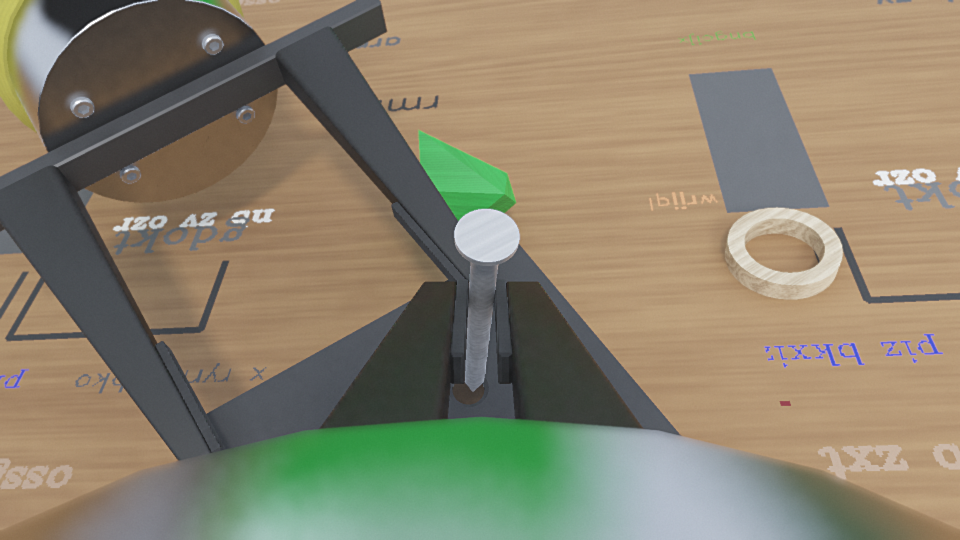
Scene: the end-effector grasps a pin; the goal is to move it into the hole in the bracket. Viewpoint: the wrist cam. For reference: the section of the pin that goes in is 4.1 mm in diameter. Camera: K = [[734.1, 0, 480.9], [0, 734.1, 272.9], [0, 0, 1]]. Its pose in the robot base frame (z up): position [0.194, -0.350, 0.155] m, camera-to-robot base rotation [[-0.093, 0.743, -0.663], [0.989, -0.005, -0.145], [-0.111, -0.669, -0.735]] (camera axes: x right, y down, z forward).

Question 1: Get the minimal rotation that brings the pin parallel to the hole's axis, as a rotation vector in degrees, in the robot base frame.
[3, 0, 0]

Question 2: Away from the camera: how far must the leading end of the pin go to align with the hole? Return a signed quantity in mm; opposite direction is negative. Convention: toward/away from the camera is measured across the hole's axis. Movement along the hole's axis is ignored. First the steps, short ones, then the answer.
Tip at (472, 390), hole at (468, 387)
Gap along the axis ≈ 0.2 mm
Pushed straight in, it lands at (472, 390)
Its miss has a component of 2.7 px closer to the camera
Scale that way ≈ 4.61 px/mm
Offset = 2.7 / 4.61 = 0.6 mm
Final answer: +0.6

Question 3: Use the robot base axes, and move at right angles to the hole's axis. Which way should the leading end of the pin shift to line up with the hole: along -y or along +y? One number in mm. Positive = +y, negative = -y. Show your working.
Move right ≈ -0.9 mm, along [-0.13, 0.99, -0.11]
Move farther from the camera ≈ 0.6 mm, along [-0.98, -0.11, 0.17]
y: -0.9 × 0.99 + 0.6 × -0.11 = -1.0 mm
Final answer: -1.0

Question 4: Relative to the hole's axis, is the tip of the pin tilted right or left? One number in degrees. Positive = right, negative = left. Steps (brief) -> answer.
Tip at (472, 390)
50 mm back along its center line: (485, 248)
If it were straight, that would be at (469, 248)
The difference has a component of 16.2 px right
At about 6.96 px/mm, that's 16.2 / 6.96 = 2.3 mm
Its tail end leans asin(2.3 / 50) = 3° that way, so its tip points left
Final answer: -3

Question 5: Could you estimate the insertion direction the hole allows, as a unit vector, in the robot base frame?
[-0.16, -0.12, -0.98]

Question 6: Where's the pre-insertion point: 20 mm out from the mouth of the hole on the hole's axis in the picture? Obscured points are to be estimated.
(466, 342)

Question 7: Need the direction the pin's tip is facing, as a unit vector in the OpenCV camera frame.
[-0.05, 0.54, 0.84]

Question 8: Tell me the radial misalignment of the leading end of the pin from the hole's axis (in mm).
1.1 mm
